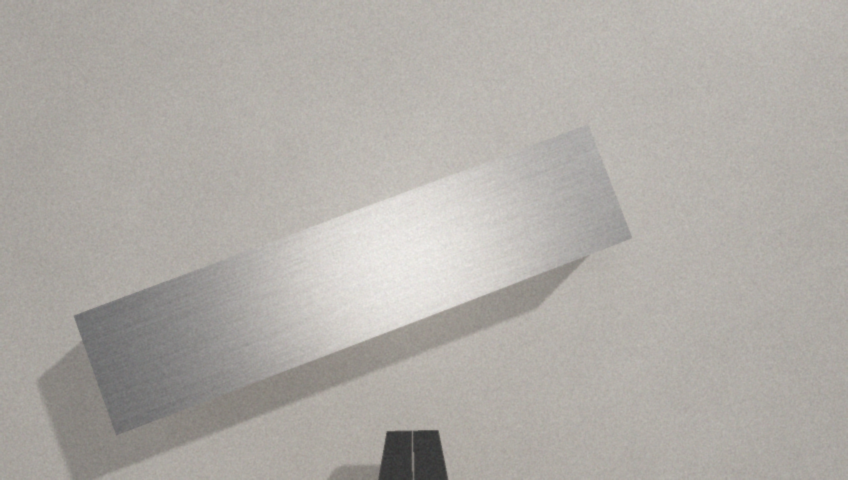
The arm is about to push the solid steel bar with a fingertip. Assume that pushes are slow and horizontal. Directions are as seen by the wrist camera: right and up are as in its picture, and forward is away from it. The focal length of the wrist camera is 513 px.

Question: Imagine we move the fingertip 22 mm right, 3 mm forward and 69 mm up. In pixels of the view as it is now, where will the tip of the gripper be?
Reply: (490, 190)

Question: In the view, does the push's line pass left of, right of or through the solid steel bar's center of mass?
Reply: Right of it

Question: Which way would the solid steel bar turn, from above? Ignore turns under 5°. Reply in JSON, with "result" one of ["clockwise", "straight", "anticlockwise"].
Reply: {"result": "anticlockwise"}
